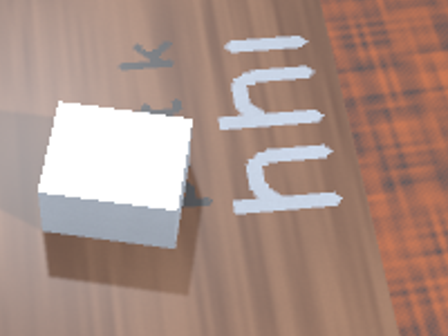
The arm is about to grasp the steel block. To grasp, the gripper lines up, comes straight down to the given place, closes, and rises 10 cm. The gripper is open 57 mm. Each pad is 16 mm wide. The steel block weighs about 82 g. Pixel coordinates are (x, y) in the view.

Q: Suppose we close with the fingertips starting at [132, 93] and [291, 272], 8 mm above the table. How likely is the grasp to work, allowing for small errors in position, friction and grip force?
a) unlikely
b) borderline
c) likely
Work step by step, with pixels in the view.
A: Way in: clear.
The fingers overlap it by 7 mm from their tips.
They meet a corner or a slope.
That's too steep for friction to hold.
Answer: a
